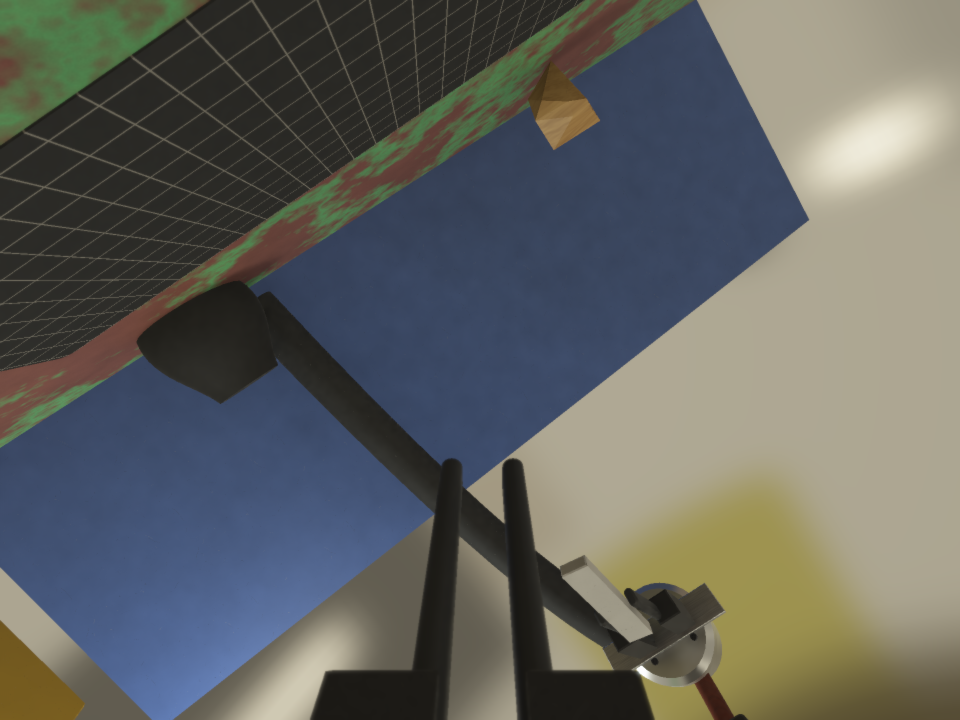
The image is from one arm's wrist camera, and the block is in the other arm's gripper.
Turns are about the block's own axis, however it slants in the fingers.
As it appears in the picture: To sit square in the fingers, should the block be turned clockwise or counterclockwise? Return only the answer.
counterclockwise
